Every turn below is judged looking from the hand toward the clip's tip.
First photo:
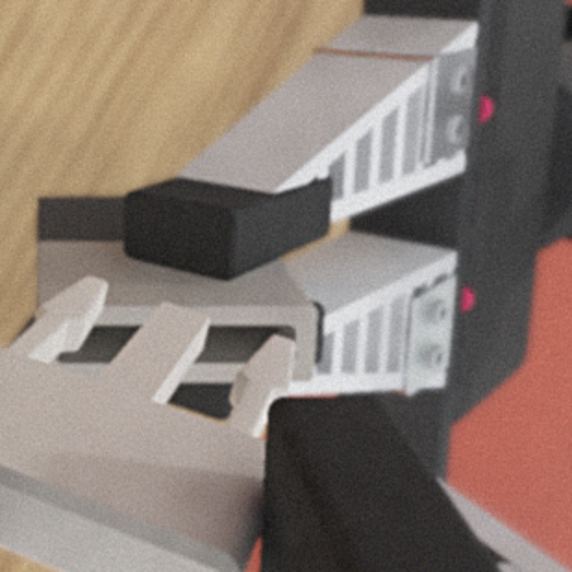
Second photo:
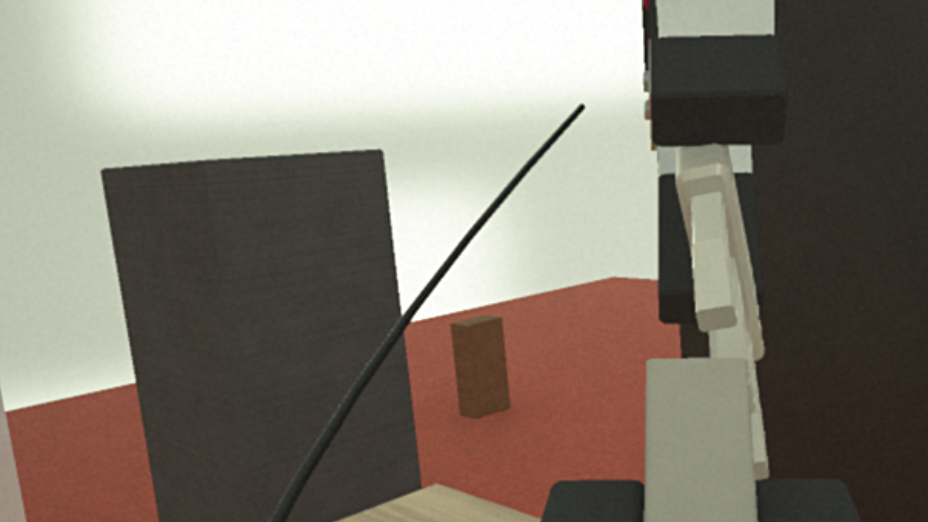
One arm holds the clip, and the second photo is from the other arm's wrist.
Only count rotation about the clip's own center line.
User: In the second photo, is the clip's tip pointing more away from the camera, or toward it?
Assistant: toward

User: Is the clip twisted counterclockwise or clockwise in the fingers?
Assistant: clockwise

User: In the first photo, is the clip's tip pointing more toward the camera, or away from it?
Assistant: away

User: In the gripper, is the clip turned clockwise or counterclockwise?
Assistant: clockwise
